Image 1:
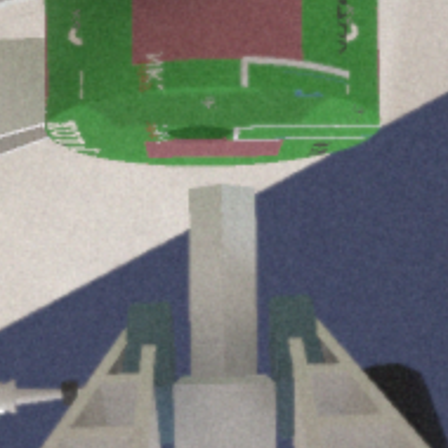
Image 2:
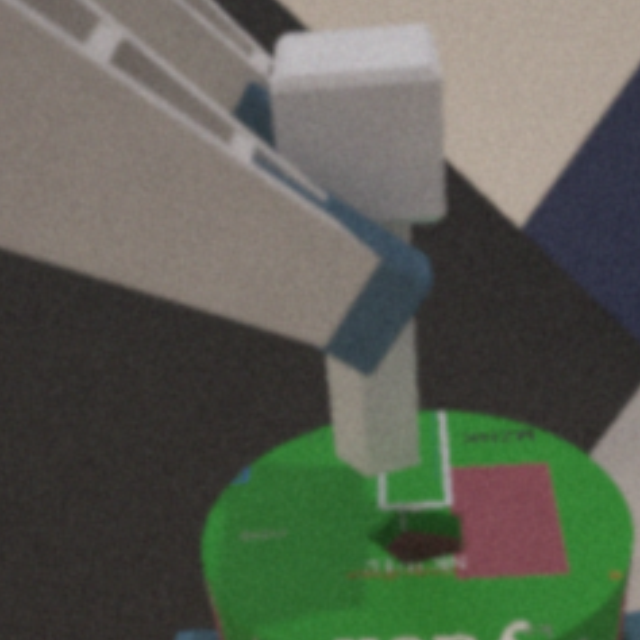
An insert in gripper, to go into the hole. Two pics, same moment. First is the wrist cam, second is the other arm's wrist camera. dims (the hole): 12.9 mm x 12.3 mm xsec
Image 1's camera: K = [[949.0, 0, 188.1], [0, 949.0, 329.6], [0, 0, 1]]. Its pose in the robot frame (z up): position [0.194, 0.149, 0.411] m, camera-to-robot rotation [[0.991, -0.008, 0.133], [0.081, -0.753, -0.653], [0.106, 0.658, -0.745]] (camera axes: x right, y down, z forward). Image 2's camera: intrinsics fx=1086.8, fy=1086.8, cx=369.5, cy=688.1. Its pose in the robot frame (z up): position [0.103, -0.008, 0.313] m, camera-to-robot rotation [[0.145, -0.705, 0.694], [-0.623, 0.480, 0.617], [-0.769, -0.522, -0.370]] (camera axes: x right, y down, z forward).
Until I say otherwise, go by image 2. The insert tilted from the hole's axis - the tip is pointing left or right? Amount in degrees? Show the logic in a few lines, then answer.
Tip at [381, 452]
30 mm back along its center line: [365, 215]
If it were straight, that would be at [365, 215]
The difference has a component of 0.4 px left
At about 9.19 px/mm, that's 0.4 / 9.19 = 0.0 mm
Its back end leans asin(0.0 / 30) = 0° that way
Final answer: 0°

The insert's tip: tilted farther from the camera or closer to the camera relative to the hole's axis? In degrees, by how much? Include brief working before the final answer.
Tip at [381, 452]
30 mm back along its center line: [365, 215]
If it were straight, that would be at [365, 215]
The difference has a component of 0.1 px closer to the camera
At about 3.64 px/mm, that's 0.1 / 3.64 = 0.0 mm
Its back end leans asin(0.0 / 30) = 0° that way
Final answer: 0°

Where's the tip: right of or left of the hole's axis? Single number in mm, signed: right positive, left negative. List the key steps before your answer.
Tip at [381, 452], hole at [420, 533]
Gap along the axis ≈ 10.5 mm
Pushed straight in, it lands at [385, 518]
Its miss has a component of 33.8 px left
Scale that way ≈ 7.48 px/mm
Offset = 33.8 / 7.48 = 4.5 mm
Final answer: -4.5

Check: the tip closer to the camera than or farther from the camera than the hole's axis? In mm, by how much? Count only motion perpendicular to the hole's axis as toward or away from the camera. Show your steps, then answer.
Image 2: tip at [381, 452], hole at [420, 533]
Image 1: tip at [221, 189], hole at [199, 134]
Let g be the gap along the axis, d the offset away from image 2's camera, and s the offset to the right in image 2
s ≈ -4.5 mm
In image 2 it looks 10.5 mm out along the axis: 0.8 g + 0.6 d + 0.01 s = 10.5
In image 1 it looks 3.6 mm across the axis (right is positive): 1.0 d + 0.01 s = 3.6
Solving: g = 10.4 mm, d = 3.6 mm
Final answer: Farther, 3.6 mm
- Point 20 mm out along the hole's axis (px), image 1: [201, 249]
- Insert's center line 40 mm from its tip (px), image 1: [224, 426]
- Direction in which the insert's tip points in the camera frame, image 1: [-0.01, -1.00, 0.03]
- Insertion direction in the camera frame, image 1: [-0.01, -1.00, 0.03]
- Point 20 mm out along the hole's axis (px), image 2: [415, 397]
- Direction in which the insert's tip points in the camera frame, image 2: [0.07, 0.71, 0.70]
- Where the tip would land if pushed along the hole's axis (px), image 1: [221, 128]
